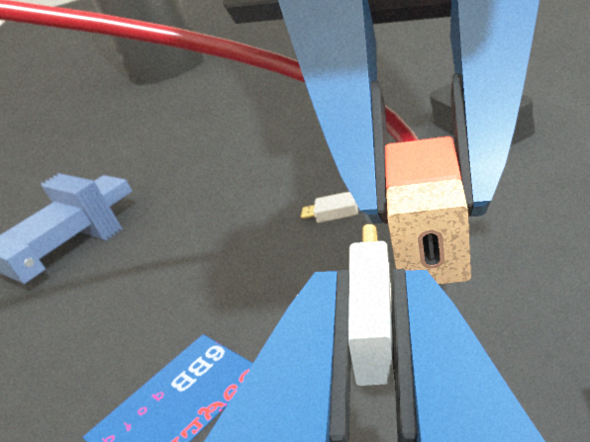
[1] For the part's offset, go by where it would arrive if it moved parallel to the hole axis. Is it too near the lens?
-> Yes
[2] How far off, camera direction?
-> 4.0 mm too close to the camera.
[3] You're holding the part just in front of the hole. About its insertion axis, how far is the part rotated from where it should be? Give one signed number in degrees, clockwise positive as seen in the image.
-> +3°
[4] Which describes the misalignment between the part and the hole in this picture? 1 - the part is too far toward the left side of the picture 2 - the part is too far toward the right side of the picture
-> 1
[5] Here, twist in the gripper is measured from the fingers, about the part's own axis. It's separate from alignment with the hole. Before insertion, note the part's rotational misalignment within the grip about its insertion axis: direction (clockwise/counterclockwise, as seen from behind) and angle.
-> Counterclockwise, 4°
